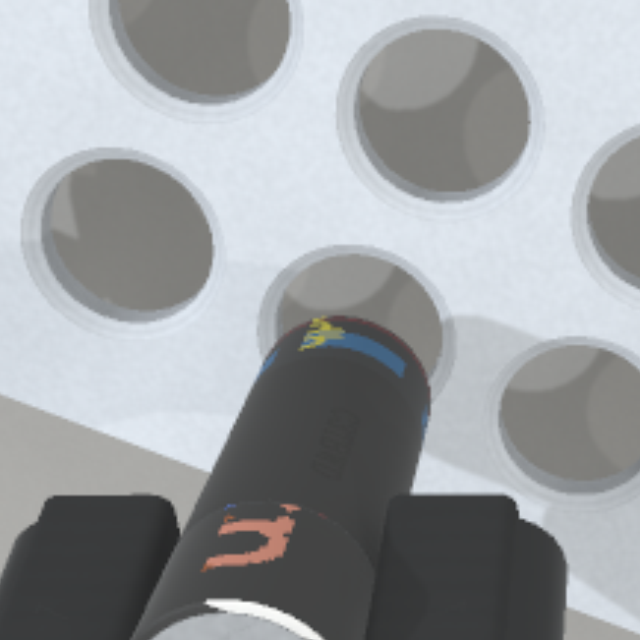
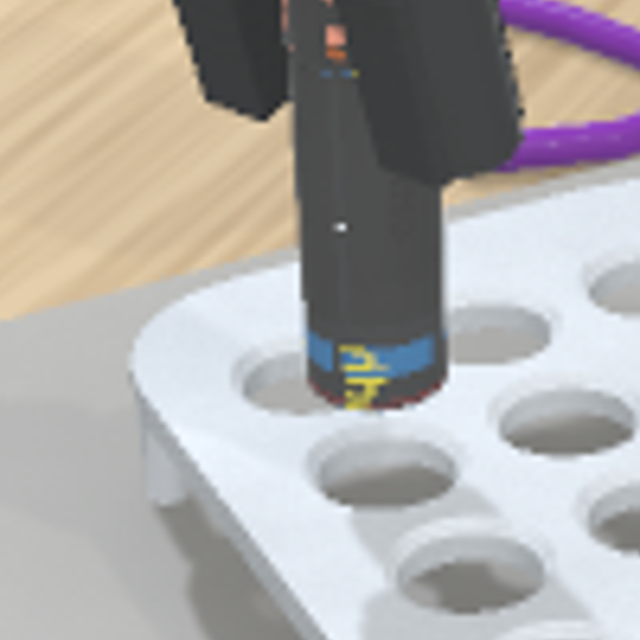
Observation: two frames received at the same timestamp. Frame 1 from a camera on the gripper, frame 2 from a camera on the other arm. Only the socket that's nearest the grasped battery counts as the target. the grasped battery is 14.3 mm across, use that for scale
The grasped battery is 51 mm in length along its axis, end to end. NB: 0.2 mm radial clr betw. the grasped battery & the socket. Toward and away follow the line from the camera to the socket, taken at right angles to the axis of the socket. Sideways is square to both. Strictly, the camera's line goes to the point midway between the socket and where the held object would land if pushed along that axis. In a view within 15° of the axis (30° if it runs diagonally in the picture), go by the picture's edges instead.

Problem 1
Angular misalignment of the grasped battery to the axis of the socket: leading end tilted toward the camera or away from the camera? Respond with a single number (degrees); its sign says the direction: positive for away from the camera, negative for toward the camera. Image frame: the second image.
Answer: 0
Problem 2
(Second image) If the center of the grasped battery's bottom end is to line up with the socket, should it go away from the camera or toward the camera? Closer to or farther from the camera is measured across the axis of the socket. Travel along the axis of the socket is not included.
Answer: Away
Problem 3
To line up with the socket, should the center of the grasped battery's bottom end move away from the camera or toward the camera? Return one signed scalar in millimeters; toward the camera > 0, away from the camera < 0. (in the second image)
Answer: -1.0
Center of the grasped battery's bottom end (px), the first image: [345, 395]
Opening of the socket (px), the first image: [356, 339]
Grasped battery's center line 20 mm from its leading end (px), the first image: [309, 496]
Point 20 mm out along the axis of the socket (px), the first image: [319, 430]
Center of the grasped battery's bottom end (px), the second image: [377, 377]
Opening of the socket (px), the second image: [385, 463]
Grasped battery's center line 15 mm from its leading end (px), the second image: [371, 243]
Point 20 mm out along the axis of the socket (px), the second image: [373, 291]
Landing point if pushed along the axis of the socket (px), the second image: [384, 469]
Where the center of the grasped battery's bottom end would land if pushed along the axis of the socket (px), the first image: [364, 348]
